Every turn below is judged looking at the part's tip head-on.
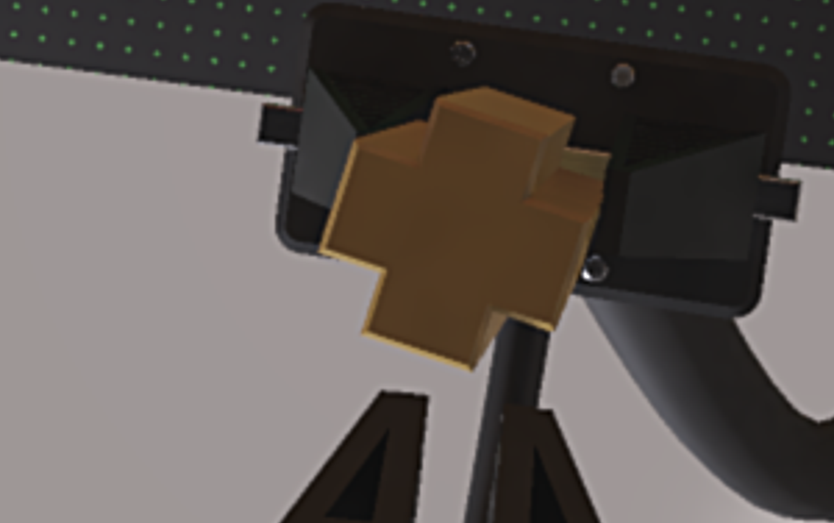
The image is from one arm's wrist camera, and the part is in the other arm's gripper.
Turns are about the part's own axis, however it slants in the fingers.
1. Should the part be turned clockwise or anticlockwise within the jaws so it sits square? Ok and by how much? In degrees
anticlockwise, 10.0°
